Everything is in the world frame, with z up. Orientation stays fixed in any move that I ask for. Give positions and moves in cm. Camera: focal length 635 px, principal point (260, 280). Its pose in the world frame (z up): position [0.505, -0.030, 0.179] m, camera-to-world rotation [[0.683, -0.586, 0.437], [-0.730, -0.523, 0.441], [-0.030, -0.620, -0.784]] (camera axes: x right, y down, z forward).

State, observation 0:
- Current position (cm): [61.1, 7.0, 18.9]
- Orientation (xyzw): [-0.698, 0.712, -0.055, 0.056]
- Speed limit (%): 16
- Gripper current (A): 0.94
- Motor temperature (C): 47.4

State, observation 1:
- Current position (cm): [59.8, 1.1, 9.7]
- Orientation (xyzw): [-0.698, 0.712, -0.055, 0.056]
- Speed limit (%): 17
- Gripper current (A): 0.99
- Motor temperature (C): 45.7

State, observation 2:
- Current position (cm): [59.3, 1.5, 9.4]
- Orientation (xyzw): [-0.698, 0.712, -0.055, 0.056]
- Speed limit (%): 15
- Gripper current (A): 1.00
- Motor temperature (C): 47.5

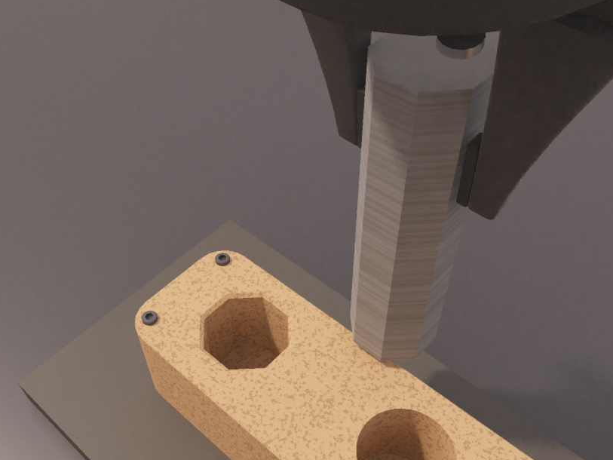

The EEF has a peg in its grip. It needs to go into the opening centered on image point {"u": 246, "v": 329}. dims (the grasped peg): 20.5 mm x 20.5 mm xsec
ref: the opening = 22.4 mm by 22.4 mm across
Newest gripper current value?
1.00 A
